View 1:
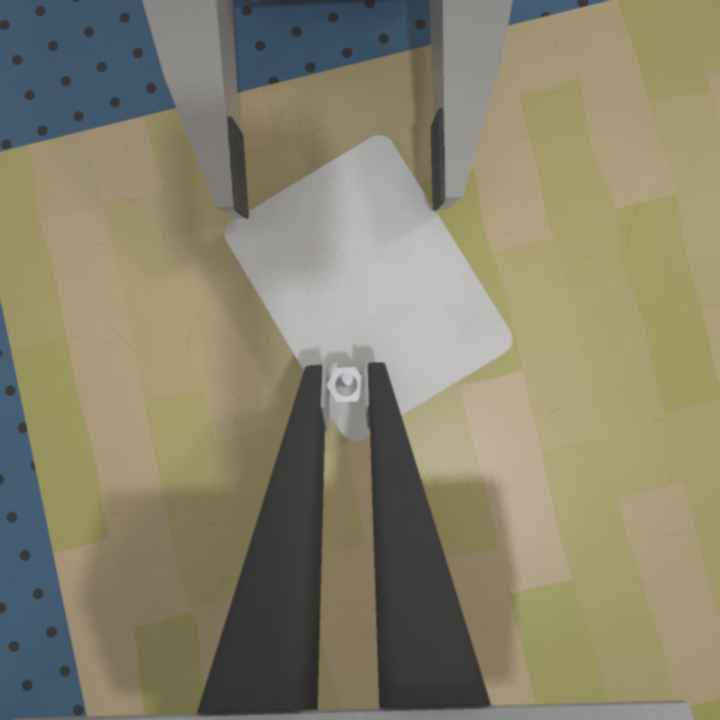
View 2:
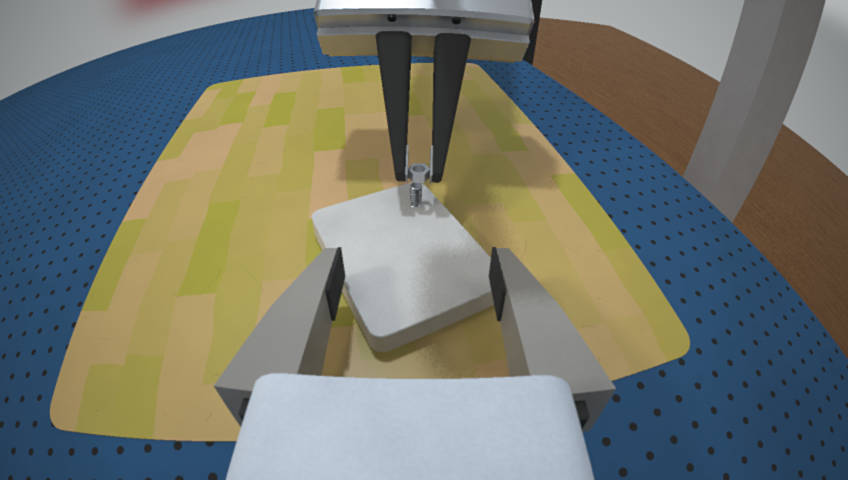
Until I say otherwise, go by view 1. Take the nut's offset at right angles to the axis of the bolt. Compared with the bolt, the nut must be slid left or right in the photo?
Right
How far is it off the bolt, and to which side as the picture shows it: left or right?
1.0 mm to the left
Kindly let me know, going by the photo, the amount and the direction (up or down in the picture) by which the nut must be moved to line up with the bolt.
Up, 2.3 mm
